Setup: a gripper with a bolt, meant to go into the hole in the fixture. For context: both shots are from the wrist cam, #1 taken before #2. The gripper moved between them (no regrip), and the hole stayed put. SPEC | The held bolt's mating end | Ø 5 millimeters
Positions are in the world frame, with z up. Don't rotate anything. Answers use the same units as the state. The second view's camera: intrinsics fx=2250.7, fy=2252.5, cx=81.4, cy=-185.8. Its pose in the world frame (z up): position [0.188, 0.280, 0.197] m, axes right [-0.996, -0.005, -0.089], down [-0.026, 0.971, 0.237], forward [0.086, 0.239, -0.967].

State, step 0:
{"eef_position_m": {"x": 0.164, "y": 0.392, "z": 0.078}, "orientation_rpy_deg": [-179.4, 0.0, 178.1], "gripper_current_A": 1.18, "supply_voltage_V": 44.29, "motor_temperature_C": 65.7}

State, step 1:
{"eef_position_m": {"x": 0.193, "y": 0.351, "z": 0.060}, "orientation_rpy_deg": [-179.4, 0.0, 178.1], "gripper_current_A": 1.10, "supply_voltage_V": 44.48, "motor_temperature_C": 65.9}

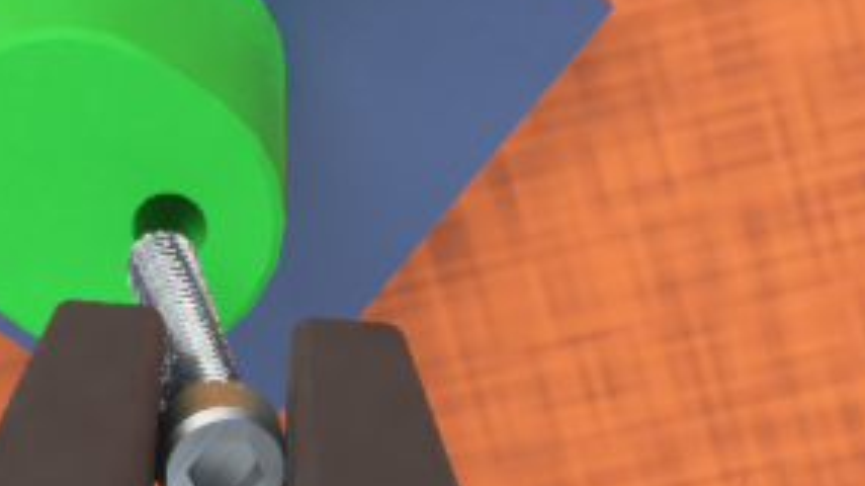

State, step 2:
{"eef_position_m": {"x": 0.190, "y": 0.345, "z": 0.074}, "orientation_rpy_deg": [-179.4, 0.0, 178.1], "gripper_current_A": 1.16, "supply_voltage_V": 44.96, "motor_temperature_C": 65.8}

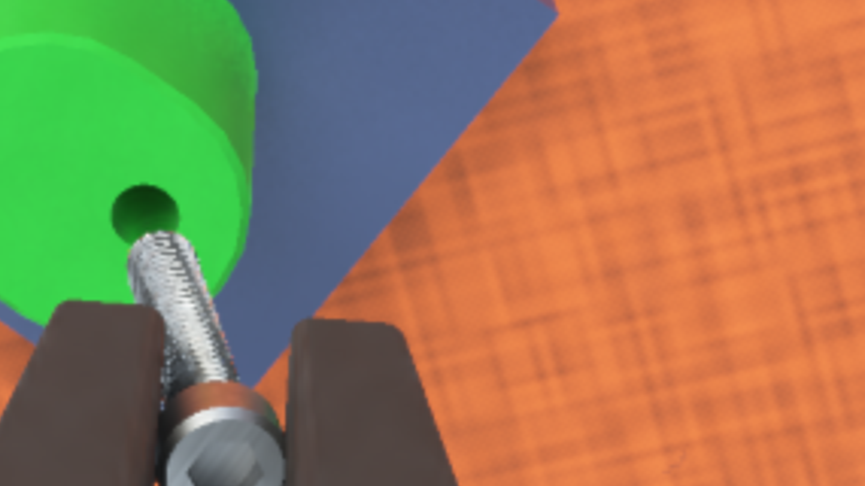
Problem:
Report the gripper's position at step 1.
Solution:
{"x": 0.193, "y": 0.351, "z": 0.060}
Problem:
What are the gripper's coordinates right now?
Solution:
{"x": 0.190, "y": 0.345, "z": 0.074}
